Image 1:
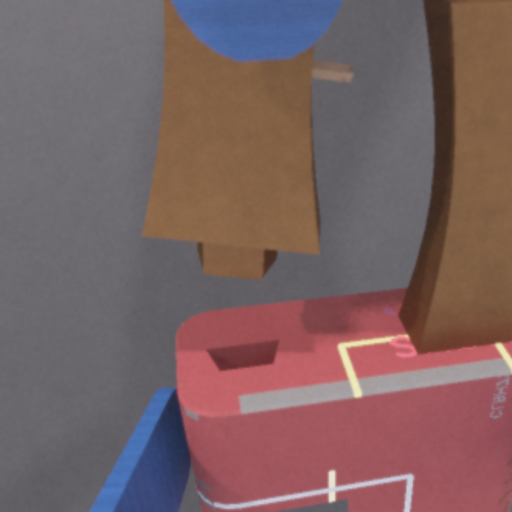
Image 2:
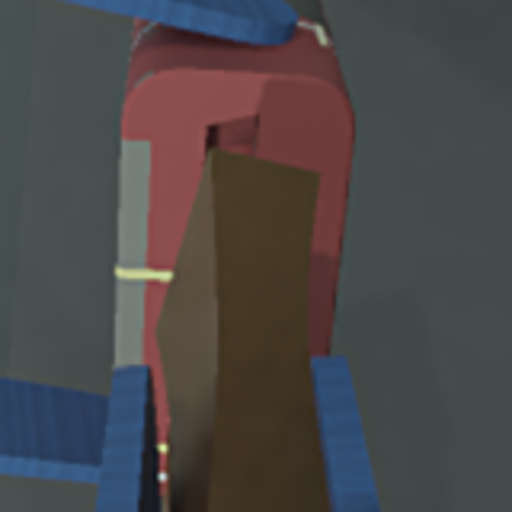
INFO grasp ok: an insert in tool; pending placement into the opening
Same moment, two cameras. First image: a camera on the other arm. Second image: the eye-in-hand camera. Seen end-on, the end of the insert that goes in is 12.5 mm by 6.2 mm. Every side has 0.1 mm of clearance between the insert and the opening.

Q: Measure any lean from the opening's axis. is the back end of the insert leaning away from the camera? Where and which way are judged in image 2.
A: yes

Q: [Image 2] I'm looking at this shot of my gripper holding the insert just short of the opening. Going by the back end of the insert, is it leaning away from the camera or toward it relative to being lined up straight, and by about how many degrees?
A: Away from the camera, 7°

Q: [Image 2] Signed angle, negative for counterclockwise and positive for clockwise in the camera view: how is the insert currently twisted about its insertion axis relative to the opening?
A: 11°

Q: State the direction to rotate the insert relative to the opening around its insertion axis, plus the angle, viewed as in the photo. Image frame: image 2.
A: counterclockwise, 11°

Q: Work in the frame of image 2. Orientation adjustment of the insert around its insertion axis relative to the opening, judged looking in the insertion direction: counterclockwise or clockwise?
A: counterclockwise
